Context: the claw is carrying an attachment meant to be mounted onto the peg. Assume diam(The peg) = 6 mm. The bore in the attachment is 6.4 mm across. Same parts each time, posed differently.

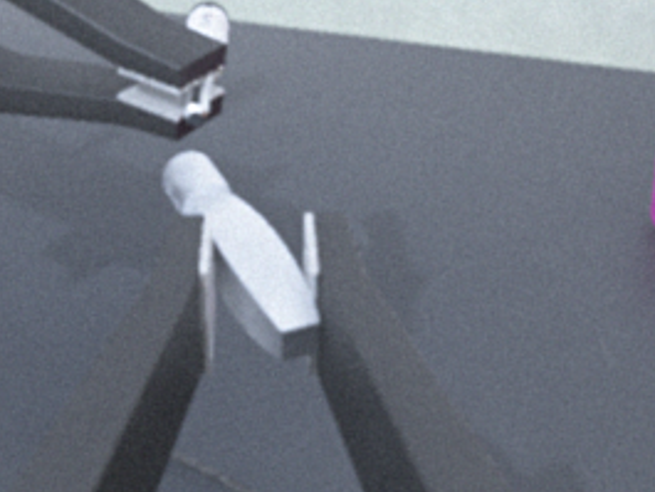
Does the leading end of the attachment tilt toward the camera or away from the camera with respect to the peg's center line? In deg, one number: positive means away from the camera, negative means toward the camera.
3
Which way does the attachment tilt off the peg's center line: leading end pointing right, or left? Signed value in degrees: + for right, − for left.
-21
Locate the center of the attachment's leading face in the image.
(187, 175)
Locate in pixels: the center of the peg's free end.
(195, 117)
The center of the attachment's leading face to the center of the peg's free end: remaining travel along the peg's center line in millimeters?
32 mm

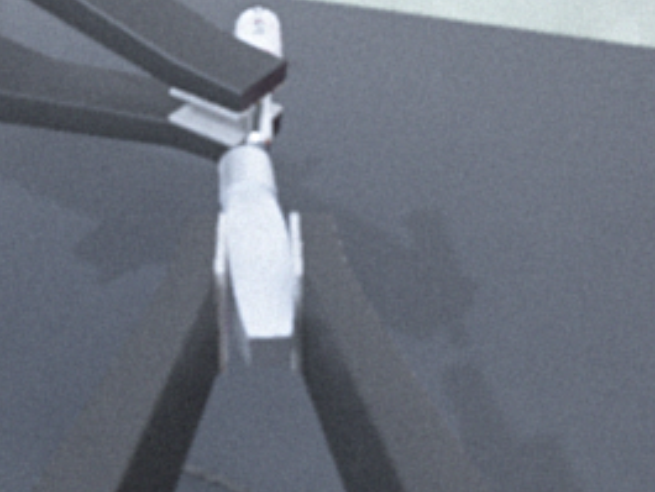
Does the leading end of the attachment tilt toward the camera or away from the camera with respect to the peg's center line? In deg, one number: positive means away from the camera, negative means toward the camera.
2
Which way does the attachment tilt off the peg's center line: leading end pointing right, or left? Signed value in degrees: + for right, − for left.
-4
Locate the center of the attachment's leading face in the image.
(244, 168)
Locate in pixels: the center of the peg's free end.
(258, 146)
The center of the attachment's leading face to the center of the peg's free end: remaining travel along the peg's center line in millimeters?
10 mm
